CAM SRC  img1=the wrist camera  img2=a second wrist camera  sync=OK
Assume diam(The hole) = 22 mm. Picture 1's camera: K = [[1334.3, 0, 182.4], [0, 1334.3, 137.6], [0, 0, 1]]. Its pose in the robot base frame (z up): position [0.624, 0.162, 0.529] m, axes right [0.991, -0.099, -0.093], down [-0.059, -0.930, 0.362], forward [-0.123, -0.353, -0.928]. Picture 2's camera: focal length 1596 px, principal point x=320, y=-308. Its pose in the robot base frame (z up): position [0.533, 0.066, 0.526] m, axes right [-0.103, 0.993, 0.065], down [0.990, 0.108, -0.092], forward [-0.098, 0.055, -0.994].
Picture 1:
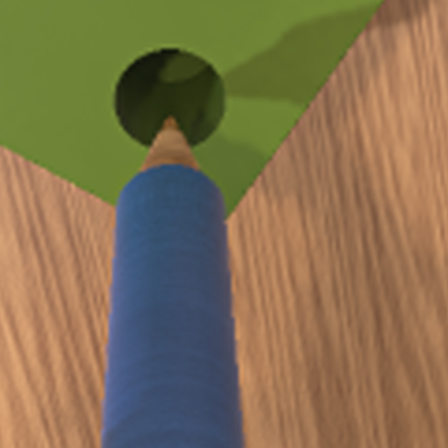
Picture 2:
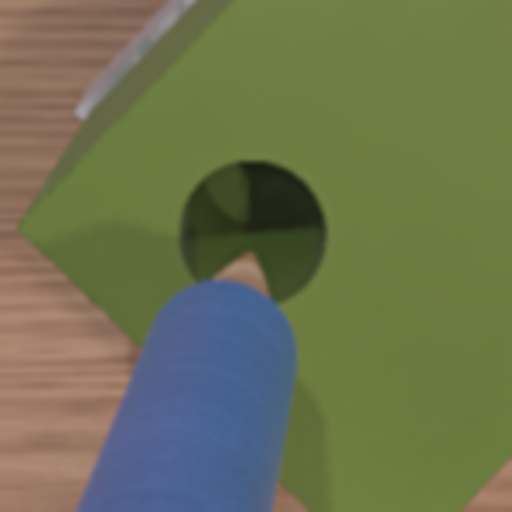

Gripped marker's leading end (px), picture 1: x=170, y=122
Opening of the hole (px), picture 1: x=170, y=101
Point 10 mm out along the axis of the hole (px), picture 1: x=170, y=122
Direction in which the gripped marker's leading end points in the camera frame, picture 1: [-0.01, -0.45, 0.89]
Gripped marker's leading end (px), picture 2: x=249, y=259
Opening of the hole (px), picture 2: x=252, y=234
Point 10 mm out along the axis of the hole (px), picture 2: x=248, y=258
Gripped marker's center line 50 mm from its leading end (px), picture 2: x=204, y=416
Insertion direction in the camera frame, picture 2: [0.02, 0.00, 1.00]
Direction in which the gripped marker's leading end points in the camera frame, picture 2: [0.05, 0.01, 1.00]
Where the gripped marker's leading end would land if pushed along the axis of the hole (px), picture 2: x=254, y=234
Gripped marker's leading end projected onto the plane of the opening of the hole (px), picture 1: x=170, y=100

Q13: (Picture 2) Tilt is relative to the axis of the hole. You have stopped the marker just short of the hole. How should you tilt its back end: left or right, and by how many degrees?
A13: Right, 2°

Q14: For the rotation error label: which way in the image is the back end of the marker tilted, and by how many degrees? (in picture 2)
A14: Left, 2°

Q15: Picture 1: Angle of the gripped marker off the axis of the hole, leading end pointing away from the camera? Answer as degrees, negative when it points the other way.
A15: -2

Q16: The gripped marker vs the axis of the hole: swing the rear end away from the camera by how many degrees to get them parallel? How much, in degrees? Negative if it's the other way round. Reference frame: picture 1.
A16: -2
